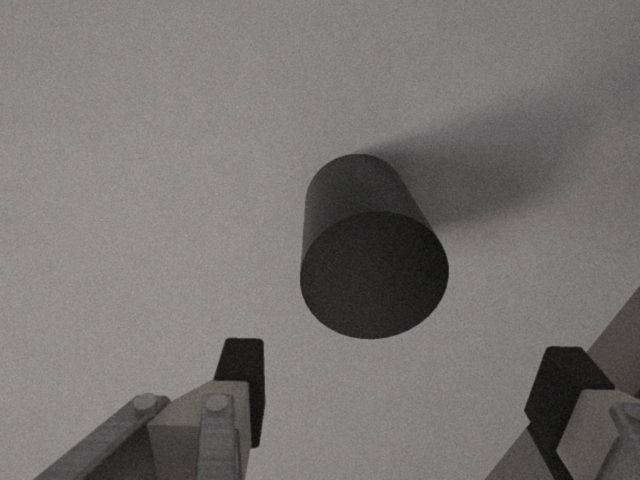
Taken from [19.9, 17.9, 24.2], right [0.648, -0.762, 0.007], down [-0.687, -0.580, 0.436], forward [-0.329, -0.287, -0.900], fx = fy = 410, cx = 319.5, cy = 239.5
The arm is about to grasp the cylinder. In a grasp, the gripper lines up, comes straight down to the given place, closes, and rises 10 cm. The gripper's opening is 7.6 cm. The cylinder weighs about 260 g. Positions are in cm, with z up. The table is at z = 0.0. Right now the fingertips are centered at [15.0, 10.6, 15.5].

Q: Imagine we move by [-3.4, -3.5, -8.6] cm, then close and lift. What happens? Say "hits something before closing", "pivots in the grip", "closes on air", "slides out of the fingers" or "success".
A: slides out of the fingers

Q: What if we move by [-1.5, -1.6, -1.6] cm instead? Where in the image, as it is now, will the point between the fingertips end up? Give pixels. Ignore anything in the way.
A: [391, 389]

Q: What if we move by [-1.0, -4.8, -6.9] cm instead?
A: [430, 330]

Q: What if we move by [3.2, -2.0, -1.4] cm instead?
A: [515, 313]

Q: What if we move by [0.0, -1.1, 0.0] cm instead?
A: [428, 395]

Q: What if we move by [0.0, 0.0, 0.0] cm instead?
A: [400, 376]

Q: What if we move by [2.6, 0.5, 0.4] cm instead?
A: [464, 316]
